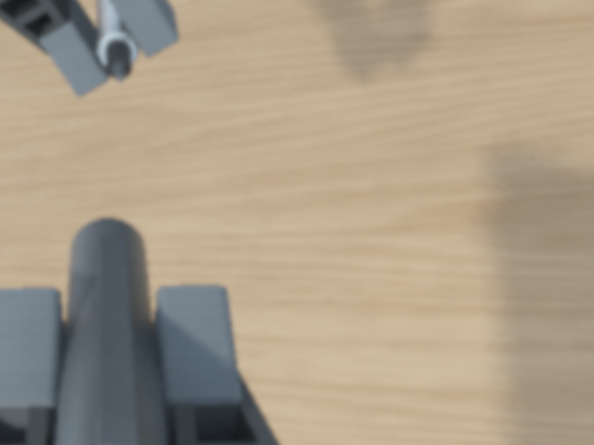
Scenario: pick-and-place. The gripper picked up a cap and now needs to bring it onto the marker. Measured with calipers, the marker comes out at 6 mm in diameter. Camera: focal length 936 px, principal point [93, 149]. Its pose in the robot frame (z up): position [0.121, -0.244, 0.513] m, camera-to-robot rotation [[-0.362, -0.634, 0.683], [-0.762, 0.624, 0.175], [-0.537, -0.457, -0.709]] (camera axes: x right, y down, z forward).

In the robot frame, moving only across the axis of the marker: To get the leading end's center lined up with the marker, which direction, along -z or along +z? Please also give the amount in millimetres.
-z, 3.3 mm

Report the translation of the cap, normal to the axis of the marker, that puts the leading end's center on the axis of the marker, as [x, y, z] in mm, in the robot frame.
[-1.8, -2.0, -3.3]

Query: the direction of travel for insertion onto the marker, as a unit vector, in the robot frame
[0.91, -0.15, -0.39]

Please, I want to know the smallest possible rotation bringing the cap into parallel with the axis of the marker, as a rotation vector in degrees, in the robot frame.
[-3, -8, -5]

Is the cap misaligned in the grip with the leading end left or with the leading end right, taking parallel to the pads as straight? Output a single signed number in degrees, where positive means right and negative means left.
0

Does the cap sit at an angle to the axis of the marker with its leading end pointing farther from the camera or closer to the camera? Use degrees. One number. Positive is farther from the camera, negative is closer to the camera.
+10

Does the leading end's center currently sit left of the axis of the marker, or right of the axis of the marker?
Left

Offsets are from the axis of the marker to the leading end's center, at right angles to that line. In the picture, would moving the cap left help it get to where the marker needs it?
No

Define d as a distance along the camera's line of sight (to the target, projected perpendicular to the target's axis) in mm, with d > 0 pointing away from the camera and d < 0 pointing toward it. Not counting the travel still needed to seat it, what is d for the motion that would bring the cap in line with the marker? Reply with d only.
1.8

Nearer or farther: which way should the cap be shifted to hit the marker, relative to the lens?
Farther
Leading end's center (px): [108, 251]
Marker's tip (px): [120, 78]
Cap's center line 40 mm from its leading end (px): [110, 416]
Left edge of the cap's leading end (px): [70, 253]
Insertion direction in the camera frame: [-0.01, -0.49, 0.87]
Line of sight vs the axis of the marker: 25 deg
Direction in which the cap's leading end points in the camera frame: [0.01, -0.33, 0.94]
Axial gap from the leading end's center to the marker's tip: 62.3 mm
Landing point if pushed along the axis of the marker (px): [101, 71]
